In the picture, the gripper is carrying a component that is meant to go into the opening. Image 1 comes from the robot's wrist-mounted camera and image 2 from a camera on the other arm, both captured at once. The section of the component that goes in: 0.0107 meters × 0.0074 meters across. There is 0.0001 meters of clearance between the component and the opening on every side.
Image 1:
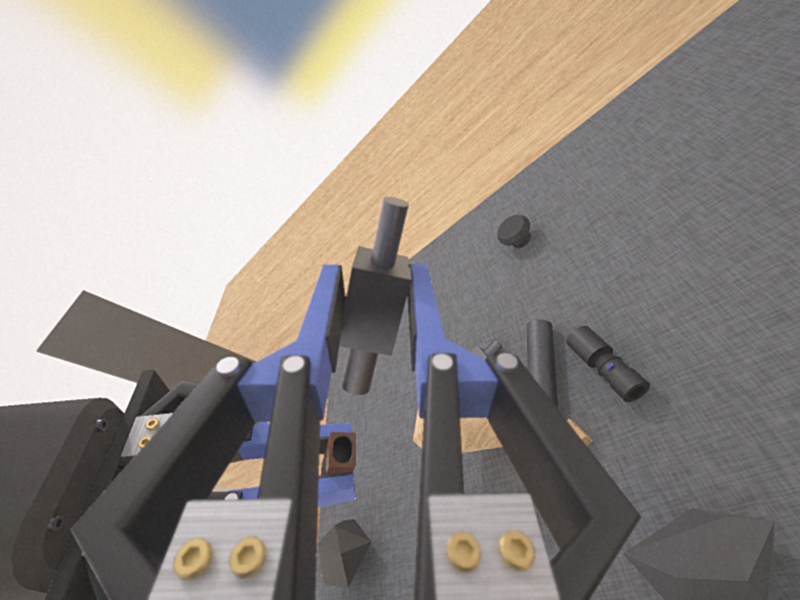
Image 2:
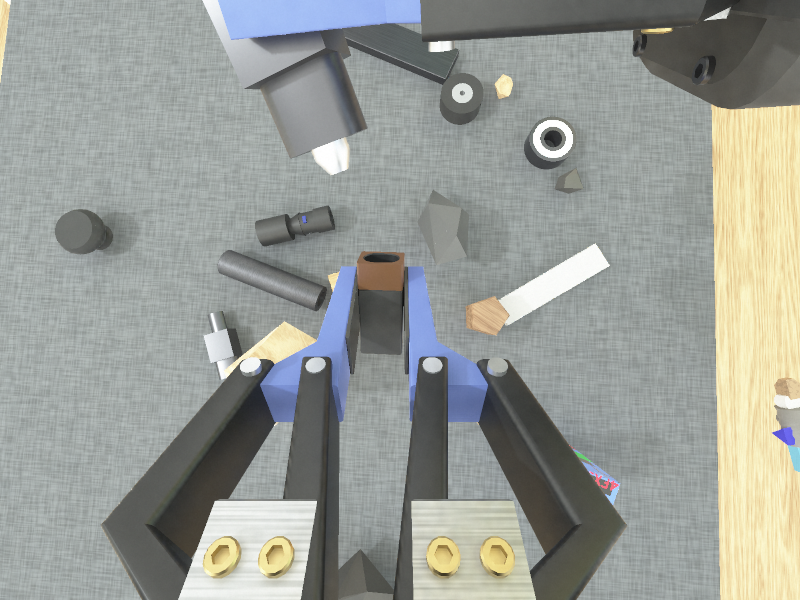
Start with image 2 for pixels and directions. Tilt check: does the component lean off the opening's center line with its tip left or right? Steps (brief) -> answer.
Tip at (339, 171)
30 mm back along its center line: (292, 52)
If it were straight, that would be at (331, 43)
The difference has a component of 41.1 px left
At about 4.1 px/mm, that's 41.1 / 4.1 = 10.0 mm
Its back end leans asin(10.0 / 30) = 19° that way, so its tip points right
Answer: Right
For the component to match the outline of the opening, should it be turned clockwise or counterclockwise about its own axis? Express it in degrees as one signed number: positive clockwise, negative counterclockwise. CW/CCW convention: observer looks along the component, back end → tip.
-9
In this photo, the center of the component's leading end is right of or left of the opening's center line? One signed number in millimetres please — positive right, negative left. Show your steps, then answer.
Tip at (339, 171), opening at (381, 257)
Gap along the axis ≈ 25.5 mm
Pushed straight in, it lands at (344, 256)
Its miss has a component of 36.8 px left
Scale that way ≈ 3.18 px/mm
Offset = 36.8 / 3.18 = 11.6 mm
Answer: -11.6
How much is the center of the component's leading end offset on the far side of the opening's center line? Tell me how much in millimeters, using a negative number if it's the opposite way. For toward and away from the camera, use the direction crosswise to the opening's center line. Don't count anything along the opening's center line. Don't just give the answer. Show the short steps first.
Image 2: tip at (339, 171), opening at (381, 257)
Image 1: tip at (354, 390), opening at (342, 448)
Let g be the gap along the axis, d the offset away from image 2's camera, and s the offset to the right in image 2
s ≈ -11.6 mm
In image 2 it looks 24.3 mm out along the axis: 0.94 g + 0.35 d + 0.02 s = 24.3
In image 1 it looks -3.5 mm across the axis (right is positive): 0.89 d + 0.46 s = -3.5
Solving: g = 25.3 mm, d = 2.1 mm
Answer: 2.1
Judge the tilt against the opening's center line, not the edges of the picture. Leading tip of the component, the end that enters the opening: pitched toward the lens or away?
Toward the lens
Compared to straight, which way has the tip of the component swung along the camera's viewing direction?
Toward the camera
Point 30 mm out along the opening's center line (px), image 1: (355, 413)
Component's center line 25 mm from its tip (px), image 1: (366, 335)
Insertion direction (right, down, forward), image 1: [-0.26, 0.70, 0.67]
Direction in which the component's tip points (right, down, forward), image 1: [-0.23, 0.89, 0.39]
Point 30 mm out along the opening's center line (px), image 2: (380, 155)
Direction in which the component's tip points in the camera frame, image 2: [0.33, 0.85, 0.41]
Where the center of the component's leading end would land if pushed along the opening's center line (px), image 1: (344, 421)
